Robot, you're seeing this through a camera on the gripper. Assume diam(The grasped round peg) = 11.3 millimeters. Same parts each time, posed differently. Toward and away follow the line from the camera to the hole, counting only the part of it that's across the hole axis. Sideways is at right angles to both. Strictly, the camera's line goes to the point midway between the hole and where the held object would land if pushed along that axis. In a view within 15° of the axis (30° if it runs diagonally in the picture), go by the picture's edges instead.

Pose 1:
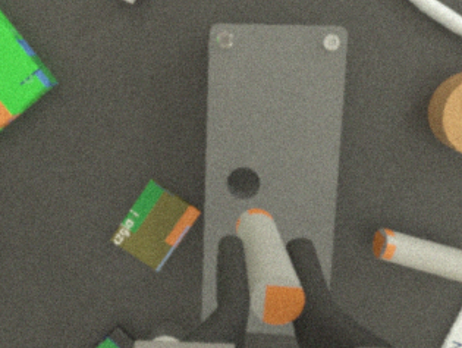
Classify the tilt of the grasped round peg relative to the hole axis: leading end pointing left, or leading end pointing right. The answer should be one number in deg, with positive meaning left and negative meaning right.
4

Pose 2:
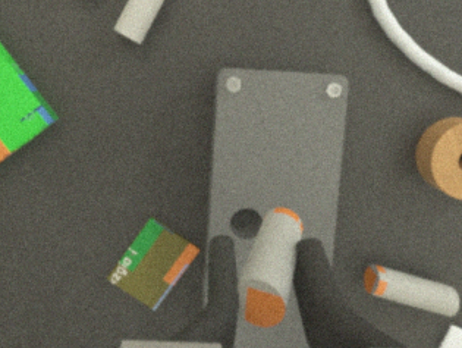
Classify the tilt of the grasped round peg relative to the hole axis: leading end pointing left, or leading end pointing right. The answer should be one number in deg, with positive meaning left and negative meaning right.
-22

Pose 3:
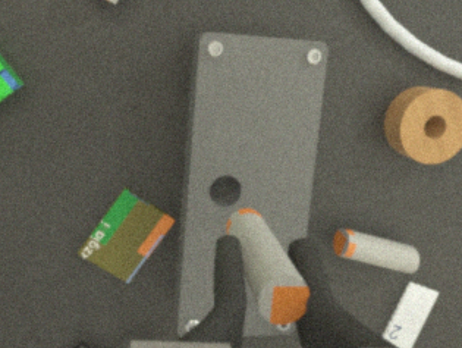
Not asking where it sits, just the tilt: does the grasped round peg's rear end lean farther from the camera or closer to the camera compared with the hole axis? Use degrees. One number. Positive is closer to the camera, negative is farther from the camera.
0
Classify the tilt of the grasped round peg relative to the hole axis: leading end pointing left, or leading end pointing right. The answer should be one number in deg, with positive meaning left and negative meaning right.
0

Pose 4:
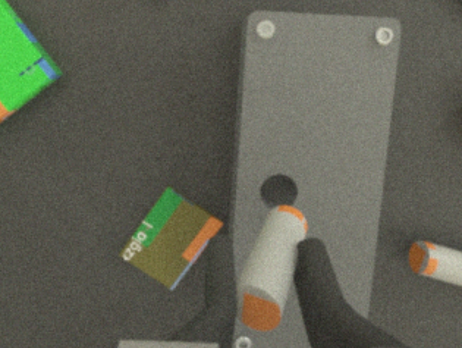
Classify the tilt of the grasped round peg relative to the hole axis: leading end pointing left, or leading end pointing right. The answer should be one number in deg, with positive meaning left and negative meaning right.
-25

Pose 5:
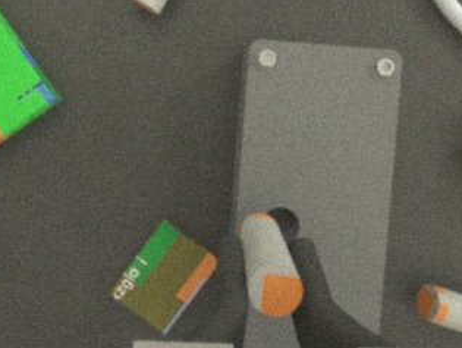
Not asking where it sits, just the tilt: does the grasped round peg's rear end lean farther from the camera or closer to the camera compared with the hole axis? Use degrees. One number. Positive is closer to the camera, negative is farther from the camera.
1
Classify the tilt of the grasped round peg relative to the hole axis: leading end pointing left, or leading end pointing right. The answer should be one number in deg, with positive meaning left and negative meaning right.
-3

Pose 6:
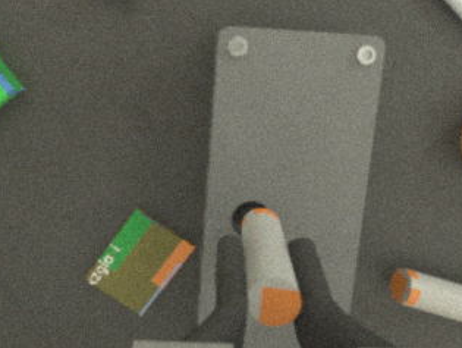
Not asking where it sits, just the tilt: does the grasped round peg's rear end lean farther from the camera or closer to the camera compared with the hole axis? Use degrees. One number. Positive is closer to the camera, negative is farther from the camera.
1
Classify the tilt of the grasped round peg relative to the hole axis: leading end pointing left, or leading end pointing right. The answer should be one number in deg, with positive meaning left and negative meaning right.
-4

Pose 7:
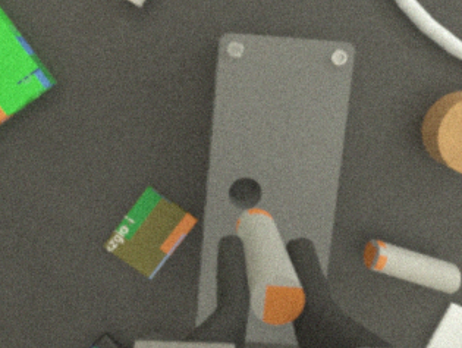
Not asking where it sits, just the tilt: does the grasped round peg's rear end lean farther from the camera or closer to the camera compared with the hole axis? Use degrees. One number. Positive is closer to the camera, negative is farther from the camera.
0
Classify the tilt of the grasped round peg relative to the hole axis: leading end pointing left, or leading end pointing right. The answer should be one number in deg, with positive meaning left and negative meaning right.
0

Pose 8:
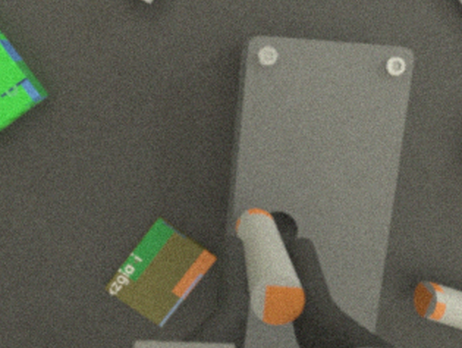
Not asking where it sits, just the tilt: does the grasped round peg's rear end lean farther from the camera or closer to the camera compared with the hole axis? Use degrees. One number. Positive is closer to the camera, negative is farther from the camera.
0
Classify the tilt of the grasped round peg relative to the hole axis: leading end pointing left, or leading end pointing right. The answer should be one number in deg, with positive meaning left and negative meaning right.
0
